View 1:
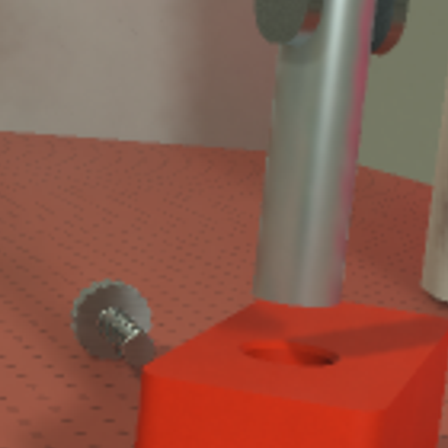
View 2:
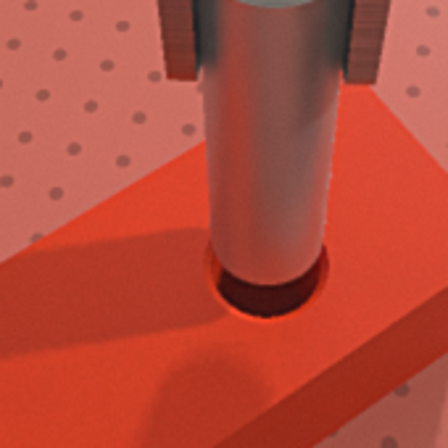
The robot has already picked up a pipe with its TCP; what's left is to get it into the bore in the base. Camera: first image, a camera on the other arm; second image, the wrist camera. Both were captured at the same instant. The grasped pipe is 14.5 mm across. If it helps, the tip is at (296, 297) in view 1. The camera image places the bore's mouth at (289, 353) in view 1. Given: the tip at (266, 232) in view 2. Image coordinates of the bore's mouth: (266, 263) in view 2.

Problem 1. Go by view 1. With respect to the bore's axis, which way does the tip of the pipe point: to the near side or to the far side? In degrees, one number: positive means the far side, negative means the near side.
0
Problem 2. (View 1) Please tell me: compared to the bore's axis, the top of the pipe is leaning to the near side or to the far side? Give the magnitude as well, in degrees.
0°
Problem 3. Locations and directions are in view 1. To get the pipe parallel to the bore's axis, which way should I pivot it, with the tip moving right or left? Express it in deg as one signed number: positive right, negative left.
0
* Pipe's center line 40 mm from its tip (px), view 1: (324, 48)
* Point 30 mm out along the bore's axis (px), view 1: (310, 170)
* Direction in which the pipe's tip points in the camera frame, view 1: [-0.12, 0.98, 0.18]
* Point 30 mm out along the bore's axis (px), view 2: (269, 152)
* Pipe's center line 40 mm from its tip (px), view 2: (271, 57)
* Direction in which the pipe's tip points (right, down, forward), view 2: [0.02, 0.53, 0.85]
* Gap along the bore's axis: 9.3 mm
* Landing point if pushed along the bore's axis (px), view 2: (266, 263)
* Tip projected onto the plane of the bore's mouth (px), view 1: (289, 353)
